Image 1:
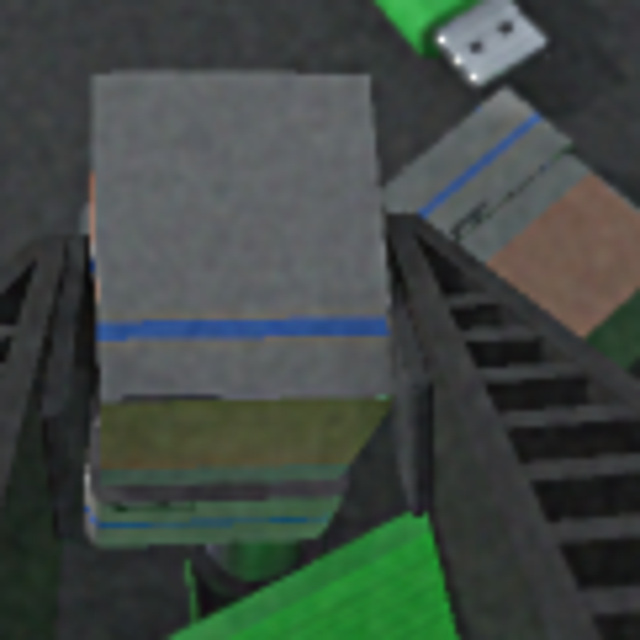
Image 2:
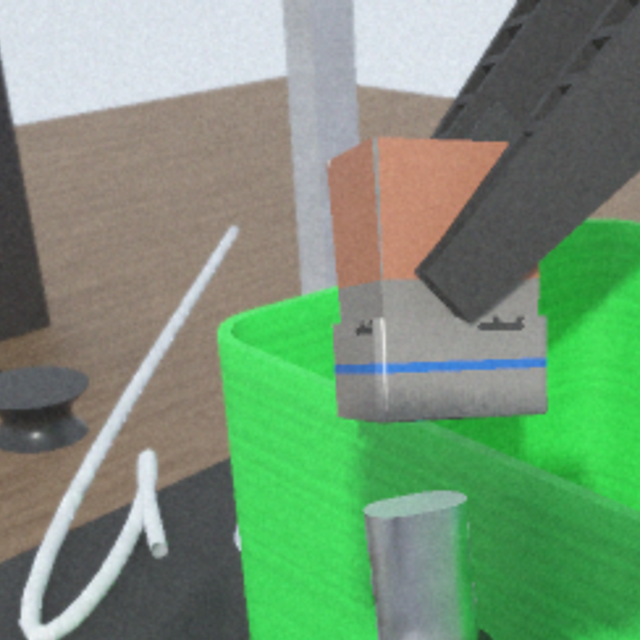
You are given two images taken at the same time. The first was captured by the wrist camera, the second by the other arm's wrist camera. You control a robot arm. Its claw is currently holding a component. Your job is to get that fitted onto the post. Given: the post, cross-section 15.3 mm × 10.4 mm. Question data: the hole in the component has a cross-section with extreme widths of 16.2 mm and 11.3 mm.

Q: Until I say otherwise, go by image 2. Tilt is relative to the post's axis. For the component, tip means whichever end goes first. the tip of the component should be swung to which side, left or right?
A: right
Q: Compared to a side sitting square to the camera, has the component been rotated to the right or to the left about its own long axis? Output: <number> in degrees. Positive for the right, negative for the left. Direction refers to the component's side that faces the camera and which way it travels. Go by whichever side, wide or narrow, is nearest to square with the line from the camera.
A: 22.2
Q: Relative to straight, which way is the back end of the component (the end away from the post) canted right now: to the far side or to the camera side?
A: Far side
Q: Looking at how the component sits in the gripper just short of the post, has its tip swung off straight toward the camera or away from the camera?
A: Its tip has swung 8.6° toward the camera.
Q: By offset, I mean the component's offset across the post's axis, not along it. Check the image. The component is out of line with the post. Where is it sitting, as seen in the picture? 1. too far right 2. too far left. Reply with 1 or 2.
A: 1
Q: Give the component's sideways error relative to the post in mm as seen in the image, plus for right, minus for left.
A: +4.7 mm
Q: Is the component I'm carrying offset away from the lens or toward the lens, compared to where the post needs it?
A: It's offset toward the lens.
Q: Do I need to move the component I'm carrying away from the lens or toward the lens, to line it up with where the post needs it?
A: I need to move it away from the lens.
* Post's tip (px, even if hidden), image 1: [250, 421]
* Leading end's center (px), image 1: [199, 400]
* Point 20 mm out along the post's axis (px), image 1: [245, 319]
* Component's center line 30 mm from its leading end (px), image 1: [234, 255]
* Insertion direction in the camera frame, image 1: [-0.05, 0.47, 0.88]
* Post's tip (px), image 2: [415, 503]
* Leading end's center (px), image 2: [440, 416]
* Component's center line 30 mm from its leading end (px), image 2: [432, 186]
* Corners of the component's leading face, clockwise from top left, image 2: [334, 418], [491, 410], [551, 414], [380, 423]
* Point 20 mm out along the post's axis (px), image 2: [400, 363]
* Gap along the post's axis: 12.8 mm
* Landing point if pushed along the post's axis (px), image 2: [448, 505]
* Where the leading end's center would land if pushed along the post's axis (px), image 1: [206, 460]
